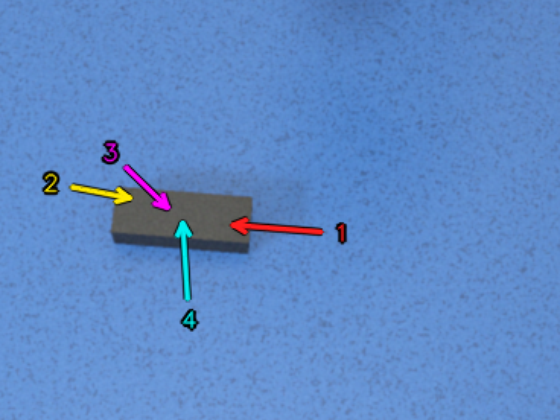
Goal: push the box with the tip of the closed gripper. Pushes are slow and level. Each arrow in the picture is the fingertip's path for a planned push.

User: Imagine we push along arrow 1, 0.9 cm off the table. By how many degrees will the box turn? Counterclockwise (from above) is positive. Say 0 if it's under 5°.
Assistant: 0
